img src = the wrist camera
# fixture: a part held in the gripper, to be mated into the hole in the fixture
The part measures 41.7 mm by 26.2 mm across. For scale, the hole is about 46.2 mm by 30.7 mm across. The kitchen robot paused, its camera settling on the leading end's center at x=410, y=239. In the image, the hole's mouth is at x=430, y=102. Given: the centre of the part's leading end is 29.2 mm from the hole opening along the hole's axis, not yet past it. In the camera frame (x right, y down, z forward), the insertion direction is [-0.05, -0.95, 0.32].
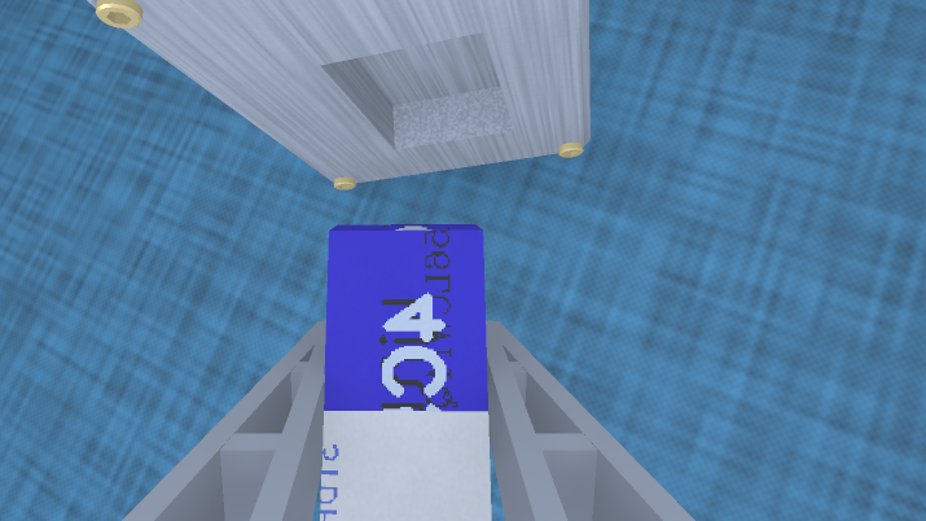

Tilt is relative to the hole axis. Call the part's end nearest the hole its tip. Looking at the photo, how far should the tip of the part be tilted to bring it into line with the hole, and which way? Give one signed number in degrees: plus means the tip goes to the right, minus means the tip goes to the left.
-3°
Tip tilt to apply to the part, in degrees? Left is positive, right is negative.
+3°
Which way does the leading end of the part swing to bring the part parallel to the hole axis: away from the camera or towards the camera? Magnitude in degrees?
5 degrees away
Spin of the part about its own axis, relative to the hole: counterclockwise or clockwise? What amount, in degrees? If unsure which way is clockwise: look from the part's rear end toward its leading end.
14 degrees clockwise
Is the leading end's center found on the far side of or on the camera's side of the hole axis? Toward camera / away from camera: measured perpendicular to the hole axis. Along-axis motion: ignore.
Far side
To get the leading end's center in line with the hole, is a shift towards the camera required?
Yes
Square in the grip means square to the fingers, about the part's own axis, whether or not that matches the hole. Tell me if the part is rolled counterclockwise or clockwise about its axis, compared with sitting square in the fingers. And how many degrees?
2 degrees counterclockwise
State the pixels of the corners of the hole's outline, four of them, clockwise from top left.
x=319, y=65, x=483, y=32, x=514, y=130, x=395, y=149
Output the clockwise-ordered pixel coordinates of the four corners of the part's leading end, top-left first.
x=337, y=224, x=475, y=224, x=463, y=250, x=363, y=250
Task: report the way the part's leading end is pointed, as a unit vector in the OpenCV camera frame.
[0.00, -0.97, 0.23]
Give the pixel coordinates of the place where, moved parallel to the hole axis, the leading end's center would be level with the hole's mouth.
x=403, y=109
